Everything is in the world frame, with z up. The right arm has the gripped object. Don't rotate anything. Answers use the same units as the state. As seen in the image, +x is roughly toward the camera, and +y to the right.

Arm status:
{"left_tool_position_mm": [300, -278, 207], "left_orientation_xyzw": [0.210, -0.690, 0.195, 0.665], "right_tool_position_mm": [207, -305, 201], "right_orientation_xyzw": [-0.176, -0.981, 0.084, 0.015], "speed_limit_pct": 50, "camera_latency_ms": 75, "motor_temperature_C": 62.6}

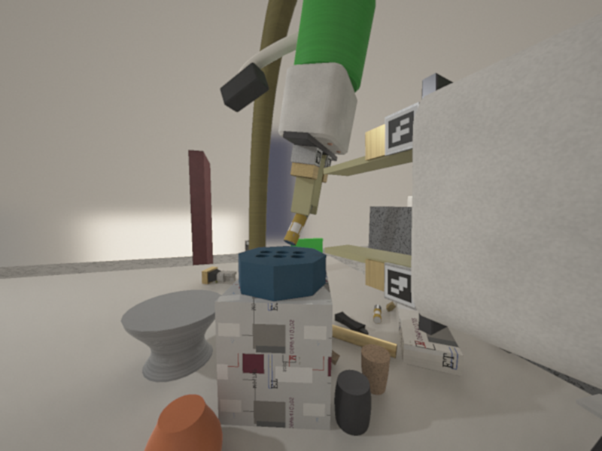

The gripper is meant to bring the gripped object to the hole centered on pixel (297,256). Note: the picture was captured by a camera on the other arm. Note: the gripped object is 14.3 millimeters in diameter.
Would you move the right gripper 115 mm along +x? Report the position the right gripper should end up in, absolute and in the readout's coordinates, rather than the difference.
[322, -305, 201]
